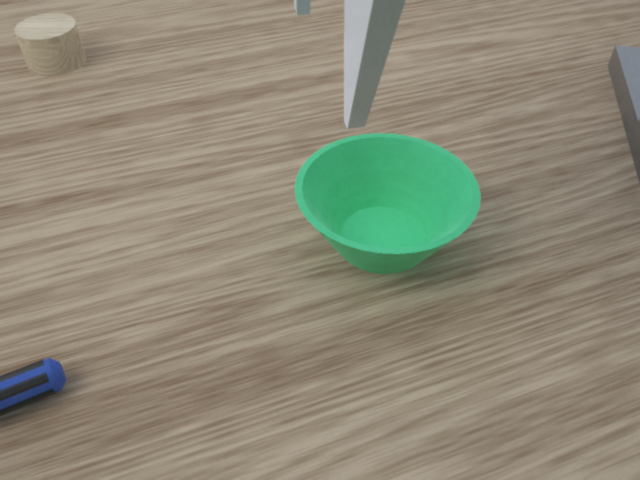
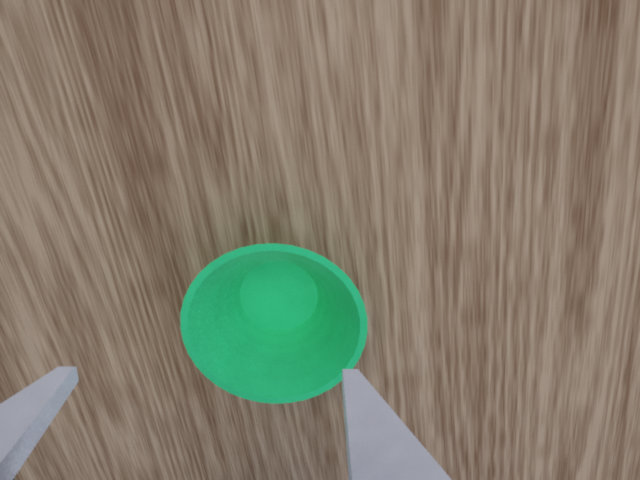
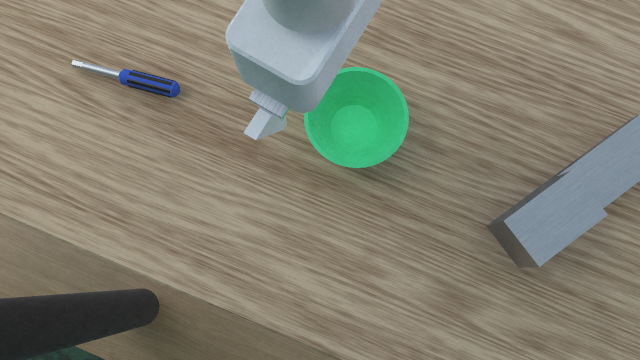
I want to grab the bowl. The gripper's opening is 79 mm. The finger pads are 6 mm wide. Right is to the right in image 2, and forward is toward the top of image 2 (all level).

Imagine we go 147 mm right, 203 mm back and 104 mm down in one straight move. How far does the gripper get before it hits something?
All the way
